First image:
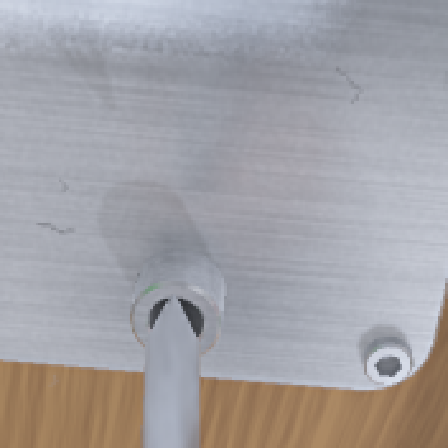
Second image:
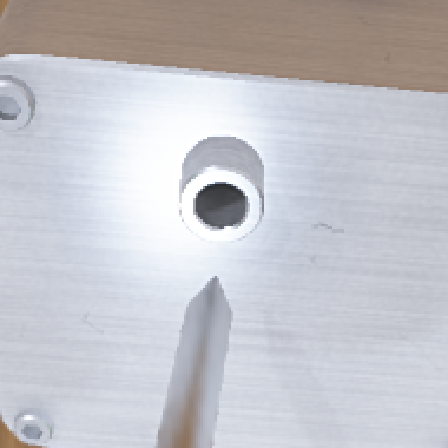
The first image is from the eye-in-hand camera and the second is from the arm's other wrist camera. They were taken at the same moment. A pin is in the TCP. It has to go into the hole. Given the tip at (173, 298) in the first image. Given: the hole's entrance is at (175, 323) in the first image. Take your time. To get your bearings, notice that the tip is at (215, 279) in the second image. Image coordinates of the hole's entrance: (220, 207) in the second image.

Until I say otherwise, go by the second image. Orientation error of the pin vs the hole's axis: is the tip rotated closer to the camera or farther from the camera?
Farther

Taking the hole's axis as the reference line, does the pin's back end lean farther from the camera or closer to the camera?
Closer

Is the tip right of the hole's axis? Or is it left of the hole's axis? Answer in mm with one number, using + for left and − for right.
0.3

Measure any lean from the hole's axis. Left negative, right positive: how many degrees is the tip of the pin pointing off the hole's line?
4°

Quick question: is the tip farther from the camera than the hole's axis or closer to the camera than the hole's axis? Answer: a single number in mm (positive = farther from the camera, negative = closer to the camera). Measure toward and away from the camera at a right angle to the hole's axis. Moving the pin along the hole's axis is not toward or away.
6.3

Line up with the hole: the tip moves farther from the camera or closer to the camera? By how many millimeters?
6.3 mm closer

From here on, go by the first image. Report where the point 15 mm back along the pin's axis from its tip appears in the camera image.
(171, 394)

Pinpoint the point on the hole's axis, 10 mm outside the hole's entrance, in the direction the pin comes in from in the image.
(167, 375)

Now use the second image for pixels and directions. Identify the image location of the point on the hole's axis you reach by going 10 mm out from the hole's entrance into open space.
(218, 256)

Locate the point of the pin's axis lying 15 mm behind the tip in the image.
(201, 350)

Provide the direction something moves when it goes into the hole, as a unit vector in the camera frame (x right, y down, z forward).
[0.01, -0.71, 0.71]

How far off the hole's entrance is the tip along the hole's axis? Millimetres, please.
5.3 mm

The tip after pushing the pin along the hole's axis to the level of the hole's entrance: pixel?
(216, 253)

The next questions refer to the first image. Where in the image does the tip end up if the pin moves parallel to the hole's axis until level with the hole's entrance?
(177, 272)

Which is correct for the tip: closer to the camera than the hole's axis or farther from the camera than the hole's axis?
Closer

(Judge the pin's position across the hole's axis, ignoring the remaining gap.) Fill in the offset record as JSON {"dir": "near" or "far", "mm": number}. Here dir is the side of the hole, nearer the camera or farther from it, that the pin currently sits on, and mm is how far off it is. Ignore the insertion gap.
{"dir": "near", "mm": 6.3}
